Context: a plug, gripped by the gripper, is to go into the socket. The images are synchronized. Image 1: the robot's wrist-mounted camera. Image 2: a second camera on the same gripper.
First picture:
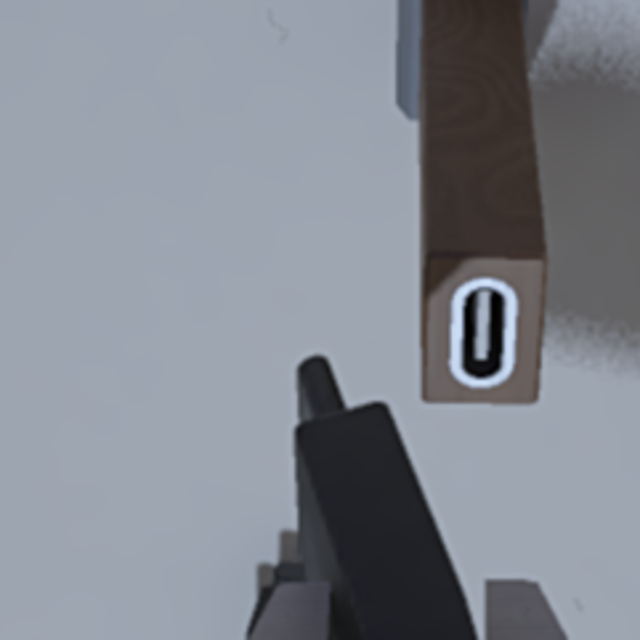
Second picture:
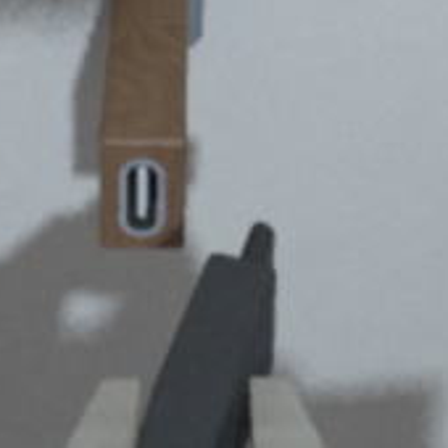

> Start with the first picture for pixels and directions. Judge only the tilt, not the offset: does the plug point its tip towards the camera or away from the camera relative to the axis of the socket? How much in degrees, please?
towards, 1 degree
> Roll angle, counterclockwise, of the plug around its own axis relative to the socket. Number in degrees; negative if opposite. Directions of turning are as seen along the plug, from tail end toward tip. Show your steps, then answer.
Across its tip, its midline runs from (296, 400) to (330, 391)
Matched to the socket, that would run from (296, 400) to (330, 392)
So it's rolled about 2° counterclockwise
Final answer: +2
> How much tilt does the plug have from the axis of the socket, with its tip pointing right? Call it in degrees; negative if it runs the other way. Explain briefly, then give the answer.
Tip at (313, 396)
10 mm back along its center line: (353, 509)
If it were straight, that would be at (305, 513)
The difference has a component of 47.8 px right
At about 15.15 px/mm, that's 47.8 / 15.15 = 3.2 mm
Its tail end leans asin(3.2 / 10) = 19° that way, so its tip points left
Final answer: -19
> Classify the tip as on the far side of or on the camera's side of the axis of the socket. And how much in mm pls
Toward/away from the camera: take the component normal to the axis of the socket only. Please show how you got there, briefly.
The first picture: tip at (313, 396), socket at (483, 333)
The second picture: tip at (263, 252), socket at (141, 198)
Let g be the gap along the axis, d the offset away from the first picture's camera, and s the offset to the right in the first picture
s ≈ -12.4 mm
In the first picture it looks 3.6 mm out along the axis: 0.69 g + 0.72 d + 0.05 s = 3.6
In the second picture it looks 4.6 mm out along the axis: 0.69 g - 0.72 d + 0.03 s = 4.6
Solving: g = 6.7 mm, d = -0.5 mm
Final answer: camera's side, 0.5 mm
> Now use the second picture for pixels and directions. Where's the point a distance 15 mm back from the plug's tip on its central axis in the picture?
(218, 373)
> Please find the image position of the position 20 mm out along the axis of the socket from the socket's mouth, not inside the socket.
(133, 362)
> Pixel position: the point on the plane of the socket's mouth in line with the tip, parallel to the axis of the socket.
(259, 203)
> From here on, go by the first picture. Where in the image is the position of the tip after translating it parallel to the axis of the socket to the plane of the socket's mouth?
(317, 327)
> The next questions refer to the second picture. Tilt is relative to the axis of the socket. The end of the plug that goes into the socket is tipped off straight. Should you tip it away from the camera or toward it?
toward
